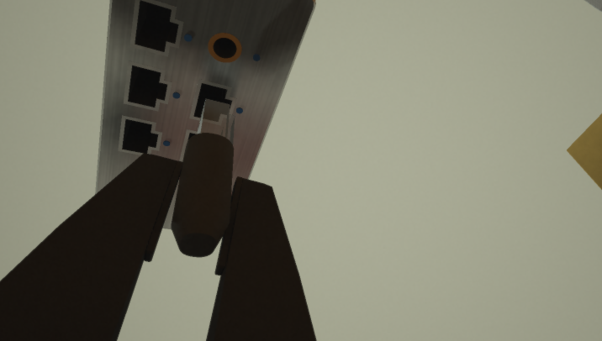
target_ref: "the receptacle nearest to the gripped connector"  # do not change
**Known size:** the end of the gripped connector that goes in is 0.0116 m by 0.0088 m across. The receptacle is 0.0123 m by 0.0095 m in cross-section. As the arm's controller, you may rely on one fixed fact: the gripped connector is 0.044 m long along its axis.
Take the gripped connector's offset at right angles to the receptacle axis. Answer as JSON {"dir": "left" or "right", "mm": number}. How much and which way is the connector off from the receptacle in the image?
{"dir": "right", "mm": 1.4}
